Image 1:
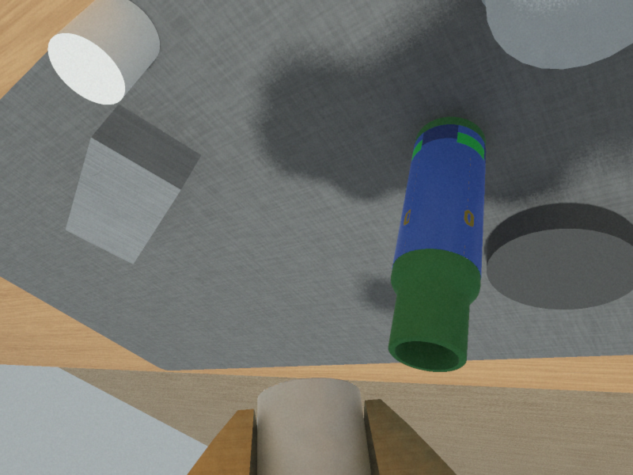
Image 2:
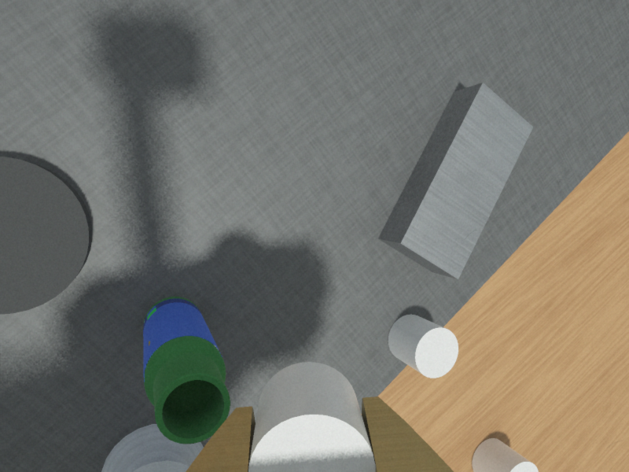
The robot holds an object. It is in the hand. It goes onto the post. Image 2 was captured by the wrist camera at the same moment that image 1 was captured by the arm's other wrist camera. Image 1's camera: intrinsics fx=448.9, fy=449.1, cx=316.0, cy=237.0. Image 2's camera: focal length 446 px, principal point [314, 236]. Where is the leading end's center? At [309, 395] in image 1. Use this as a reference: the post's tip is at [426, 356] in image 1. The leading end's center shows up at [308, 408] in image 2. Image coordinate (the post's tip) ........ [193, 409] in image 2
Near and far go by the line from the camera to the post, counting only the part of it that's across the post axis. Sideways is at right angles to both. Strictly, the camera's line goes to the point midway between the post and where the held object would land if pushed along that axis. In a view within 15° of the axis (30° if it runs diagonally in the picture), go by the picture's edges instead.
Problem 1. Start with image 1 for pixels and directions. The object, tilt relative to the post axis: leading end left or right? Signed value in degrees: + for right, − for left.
-18
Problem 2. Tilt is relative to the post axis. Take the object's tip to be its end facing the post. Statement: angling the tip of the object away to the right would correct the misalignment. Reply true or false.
true
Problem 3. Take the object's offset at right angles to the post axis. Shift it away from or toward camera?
Toward
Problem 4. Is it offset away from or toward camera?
Away
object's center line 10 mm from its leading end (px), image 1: [312, 442]
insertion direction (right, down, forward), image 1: [0.25, -0.77, 0.58]
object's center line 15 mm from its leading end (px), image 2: [310, 446]
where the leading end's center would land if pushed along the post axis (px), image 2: [288, 382]
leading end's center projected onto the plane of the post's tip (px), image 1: [324, 335]
